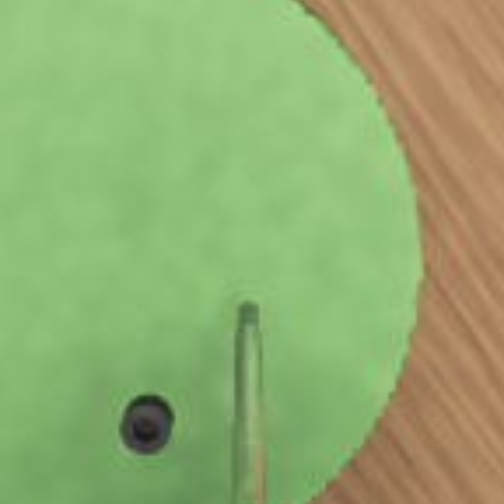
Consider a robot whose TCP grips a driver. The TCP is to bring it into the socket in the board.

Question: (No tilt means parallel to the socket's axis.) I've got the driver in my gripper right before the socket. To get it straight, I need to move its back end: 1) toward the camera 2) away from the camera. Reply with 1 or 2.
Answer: 1
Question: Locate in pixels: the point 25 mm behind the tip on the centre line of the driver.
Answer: [248, 380]
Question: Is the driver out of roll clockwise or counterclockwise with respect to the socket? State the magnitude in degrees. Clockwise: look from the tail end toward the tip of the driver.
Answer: Hard to tell from this view: probably between 10.0° clockwise and 25.0° counterclockwise. A closer look or another angle would help.
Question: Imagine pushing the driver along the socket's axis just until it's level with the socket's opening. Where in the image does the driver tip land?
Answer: [248, 311]
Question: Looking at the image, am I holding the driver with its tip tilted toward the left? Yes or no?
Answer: Yes
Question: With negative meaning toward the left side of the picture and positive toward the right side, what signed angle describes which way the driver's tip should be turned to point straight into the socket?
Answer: +2.6°
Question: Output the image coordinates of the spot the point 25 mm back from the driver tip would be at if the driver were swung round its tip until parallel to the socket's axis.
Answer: [240, 370]
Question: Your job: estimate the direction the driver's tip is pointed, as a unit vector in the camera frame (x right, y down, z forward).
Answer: [-0.01, -0.17, 0.99]
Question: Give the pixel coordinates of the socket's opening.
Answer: [145, 430]
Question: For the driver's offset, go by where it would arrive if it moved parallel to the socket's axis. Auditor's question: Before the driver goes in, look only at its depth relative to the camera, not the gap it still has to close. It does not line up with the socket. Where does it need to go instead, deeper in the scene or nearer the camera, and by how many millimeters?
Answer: Deeper in the scene, 18.3 mm
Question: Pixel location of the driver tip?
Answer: [248, 311]
